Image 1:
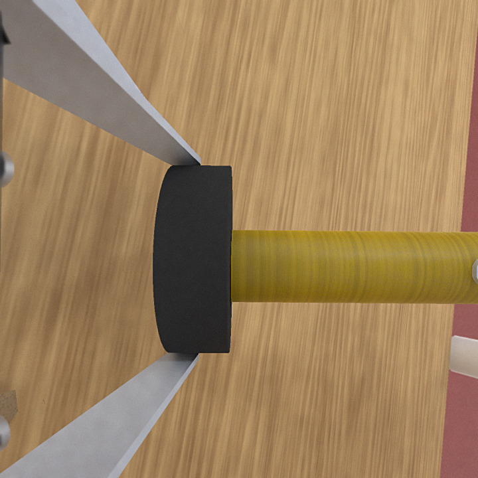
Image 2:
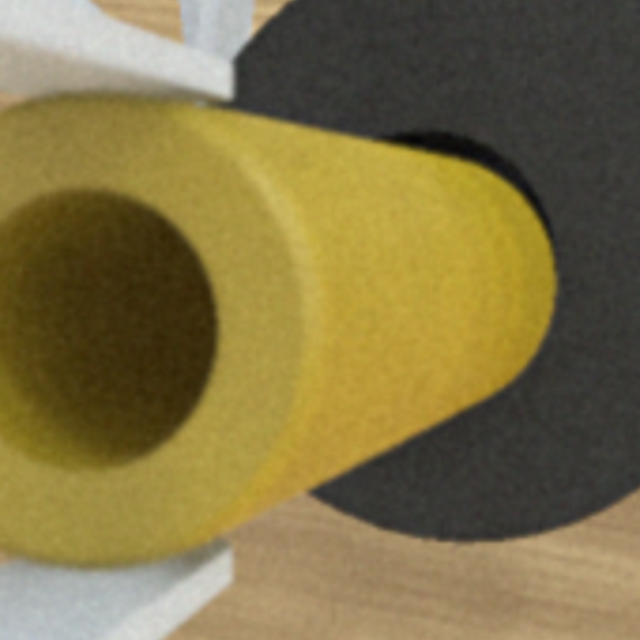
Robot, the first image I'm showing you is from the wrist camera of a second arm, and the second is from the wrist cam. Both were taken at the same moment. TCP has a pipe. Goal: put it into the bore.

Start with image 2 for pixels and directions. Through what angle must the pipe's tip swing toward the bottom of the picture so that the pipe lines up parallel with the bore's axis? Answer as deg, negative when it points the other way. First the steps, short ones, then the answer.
Tip at [430, 282]
50 mm back along its center line: [343, 294]
If it were straight, that would be at [343, 296]
The difference has a component of 1.4 px toward the top of the picture
At about 8.56 px/mm, that's 1.4 / 8.56 = 0.2 mm
Its rear end leans asin(0.2 / 50) = 0° that way
So: 0

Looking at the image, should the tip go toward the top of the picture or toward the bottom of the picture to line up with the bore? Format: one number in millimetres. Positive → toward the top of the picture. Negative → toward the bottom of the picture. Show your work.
Tip at [430, 282], bore at [423, 263]
Gap along the axis ≈ 0.4 mm
Pushed straight in, it lands at [431, 282]
Its miss has a component of 19.7 px toward the bottom of the picture
Scale that way ≈ 6.91 px/mm
Offset = 19.7 / 6.91 = 2.9 mm
So: +2.9

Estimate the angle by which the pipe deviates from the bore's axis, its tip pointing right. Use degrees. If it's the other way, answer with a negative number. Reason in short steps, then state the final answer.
Tip at [430, 282]
50 mm back along its center line: [343, 294]
If it were straight, that would be at [343, 296]
The difference has a component of 0.0 px left
At about 8.29 px/mm, that's 0.0 / 8.29 = 0.0 mm
Its rear end leans asin(0.0 / 50) = 0° that way
So: 0
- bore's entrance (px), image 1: [231, 268]
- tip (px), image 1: [231, 265]
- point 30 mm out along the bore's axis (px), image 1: [291, 268]
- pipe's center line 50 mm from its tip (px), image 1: [330, 266]
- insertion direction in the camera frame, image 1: [-1.00, -0.01, 0.00]
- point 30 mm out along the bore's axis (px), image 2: [374, 267]
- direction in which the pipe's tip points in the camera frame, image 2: [0.17, 0.05, 0.98]
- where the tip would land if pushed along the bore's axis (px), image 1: [231, 265]
